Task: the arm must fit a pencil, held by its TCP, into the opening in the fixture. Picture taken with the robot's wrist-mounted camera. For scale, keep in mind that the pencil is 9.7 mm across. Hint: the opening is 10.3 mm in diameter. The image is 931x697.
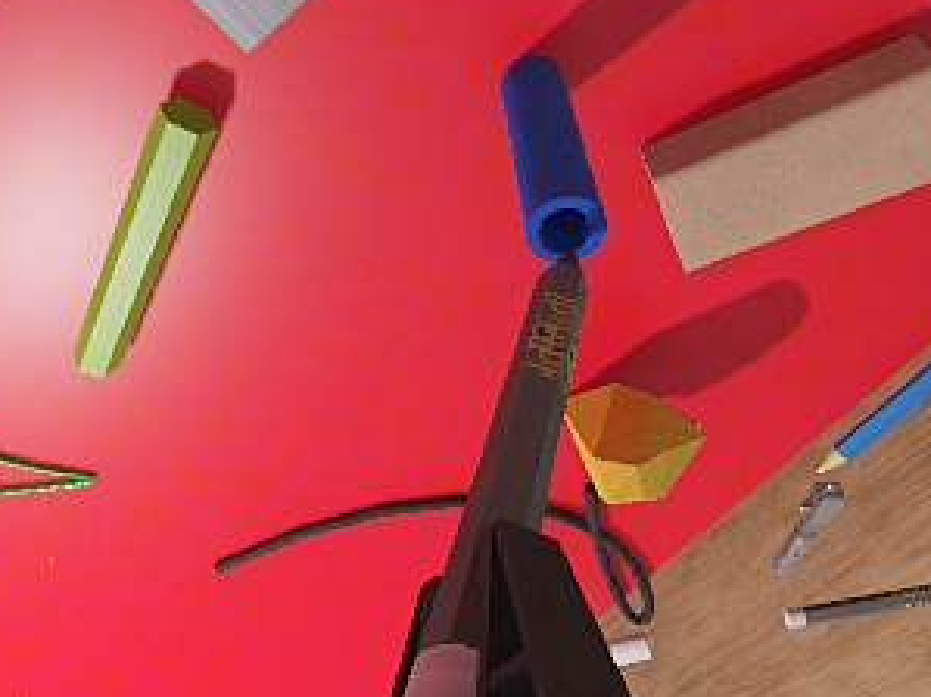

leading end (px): [572, 251]
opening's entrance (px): [566, 231]
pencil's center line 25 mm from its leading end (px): [554, 318]
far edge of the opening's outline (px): [571, 252]
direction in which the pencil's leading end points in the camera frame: [0.21, -0.56, 0.80]
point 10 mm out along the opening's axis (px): [573, 264]
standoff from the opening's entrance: 0.7 mm
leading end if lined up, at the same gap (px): [566, 233]
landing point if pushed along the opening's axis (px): [571, 248]
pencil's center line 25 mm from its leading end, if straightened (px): [593, 341]

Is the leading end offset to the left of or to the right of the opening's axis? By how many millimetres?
0.2 mm right

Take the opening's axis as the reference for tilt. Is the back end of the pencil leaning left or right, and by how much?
Left, 13°

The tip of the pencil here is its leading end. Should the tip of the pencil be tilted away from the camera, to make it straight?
No

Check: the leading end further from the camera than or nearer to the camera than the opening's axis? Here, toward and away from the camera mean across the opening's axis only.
further

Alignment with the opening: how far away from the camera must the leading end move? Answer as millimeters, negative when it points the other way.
-4.4
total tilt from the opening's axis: 19°
